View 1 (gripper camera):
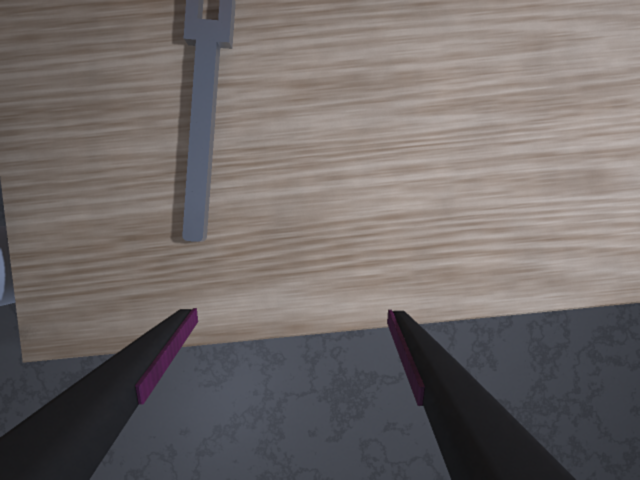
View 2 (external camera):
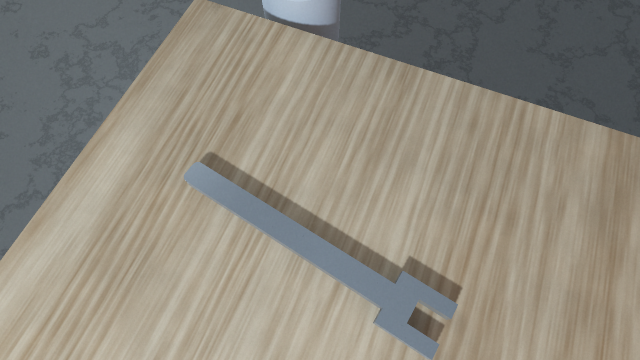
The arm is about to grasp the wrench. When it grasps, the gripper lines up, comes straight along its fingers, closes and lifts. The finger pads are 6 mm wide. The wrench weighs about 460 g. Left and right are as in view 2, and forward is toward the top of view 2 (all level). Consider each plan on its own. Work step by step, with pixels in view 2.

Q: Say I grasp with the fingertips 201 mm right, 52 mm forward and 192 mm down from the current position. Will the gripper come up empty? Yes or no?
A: Open fingertips: [321, 250] and [364, 171]
Their height above the table: 5 mm
Way in: a finger hits the wrench at [315, 247].
Answer: Yes

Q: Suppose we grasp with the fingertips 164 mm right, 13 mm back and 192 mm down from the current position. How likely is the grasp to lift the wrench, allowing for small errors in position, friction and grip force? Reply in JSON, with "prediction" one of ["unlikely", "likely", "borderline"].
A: Open fingertips: [269, 341] and [320, 248]
Their height above the table: 5 mm
Way in: a finger hits the wrench at [316, 241].
Answer: {"prediction": "unlikely"}

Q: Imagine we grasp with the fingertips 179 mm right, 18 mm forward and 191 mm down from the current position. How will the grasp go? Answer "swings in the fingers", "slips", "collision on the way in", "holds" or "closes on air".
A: Open fingertips: [293, 296] and [339, 209]
Their height above the table: 6 mm
Way in: clear.
The fingers overlap it by 6 mm from their tips.
Width at the pads: 19 mm
Once gripped, the pads press on it about 5° from head-on.
Weight: about 460 g
Center of mass: [318, 252]
The pads can hold that.
Answer: holds
